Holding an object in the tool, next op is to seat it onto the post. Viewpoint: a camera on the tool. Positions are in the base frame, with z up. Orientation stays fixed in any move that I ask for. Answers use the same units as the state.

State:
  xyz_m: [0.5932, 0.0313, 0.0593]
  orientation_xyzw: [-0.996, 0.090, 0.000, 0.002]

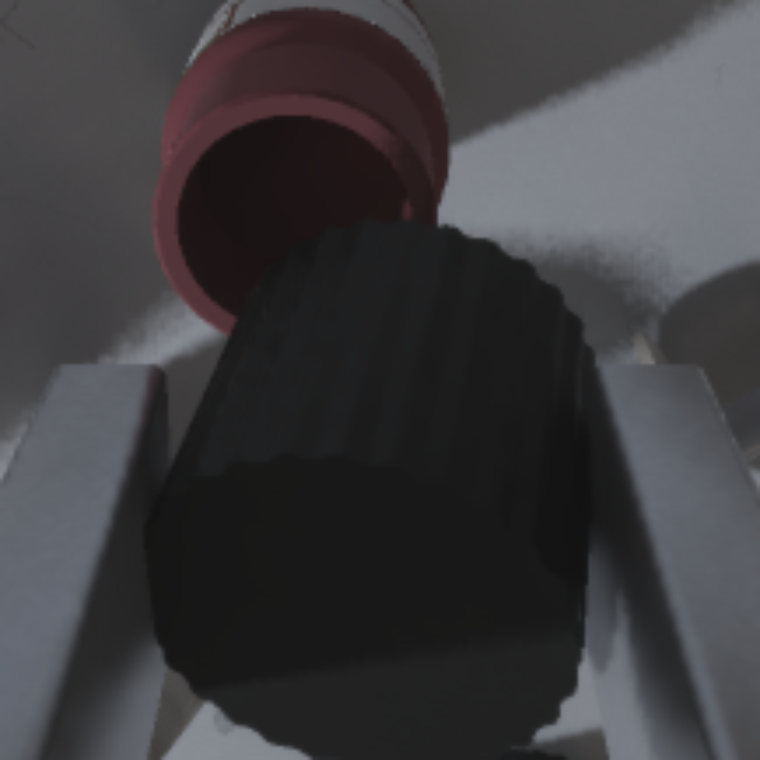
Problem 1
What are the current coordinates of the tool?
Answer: [0.5932, 0.0313, 0.0593]
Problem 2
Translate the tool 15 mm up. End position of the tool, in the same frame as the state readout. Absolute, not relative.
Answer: [0.5932, 0.0313, 0.0743]
